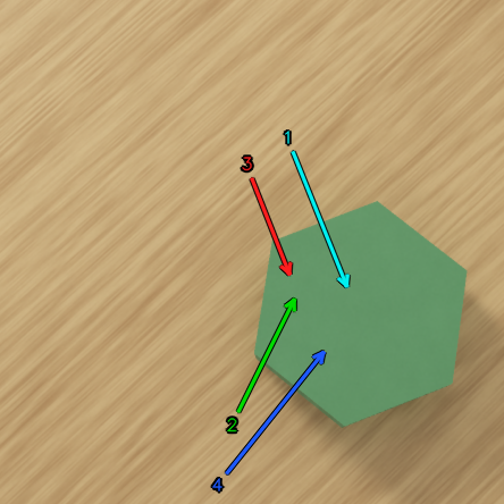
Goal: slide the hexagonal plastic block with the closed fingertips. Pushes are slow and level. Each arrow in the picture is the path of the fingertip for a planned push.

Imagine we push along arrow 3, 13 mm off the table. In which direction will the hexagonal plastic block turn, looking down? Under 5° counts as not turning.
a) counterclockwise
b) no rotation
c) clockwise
a
